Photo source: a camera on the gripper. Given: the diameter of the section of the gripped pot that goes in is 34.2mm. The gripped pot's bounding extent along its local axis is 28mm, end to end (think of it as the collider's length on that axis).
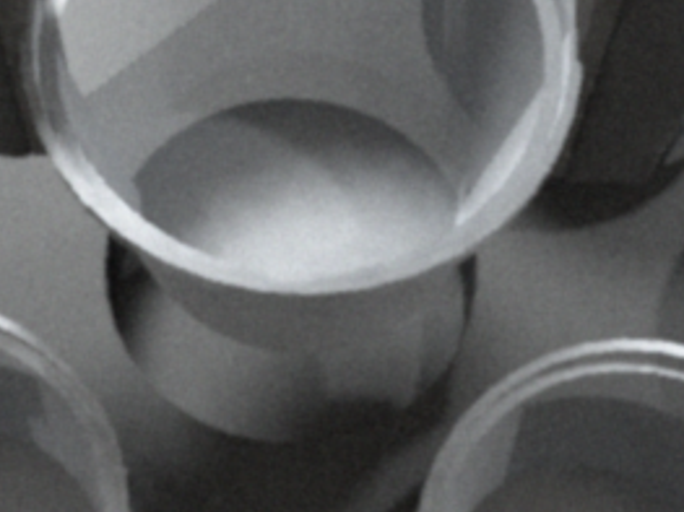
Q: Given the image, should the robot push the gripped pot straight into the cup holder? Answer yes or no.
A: Yes. It's lined up and straight, so push it straight in.

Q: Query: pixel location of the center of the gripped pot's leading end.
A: (299, 195)

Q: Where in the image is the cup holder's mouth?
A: (292, 262)

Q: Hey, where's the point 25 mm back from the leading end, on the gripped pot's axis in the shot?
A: (303, 52)

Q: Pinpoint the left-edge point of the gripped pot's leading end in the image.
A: (131, 190)

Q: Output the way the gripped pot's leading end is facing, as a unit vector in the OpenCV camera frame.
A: [-0.04, 0.27, 0.96]

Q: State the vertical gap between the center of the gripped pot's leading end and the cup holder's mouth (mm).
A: 16.8 mm

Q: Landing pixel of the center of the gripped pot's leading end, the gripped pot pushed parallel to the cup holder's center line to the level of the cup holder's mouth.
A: (297, 262)

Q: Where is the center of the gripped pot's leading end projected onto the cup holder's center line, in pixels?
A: (293, 195)

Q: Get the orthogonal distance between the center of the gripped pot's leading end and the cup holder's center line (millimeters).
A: 0.7 mm
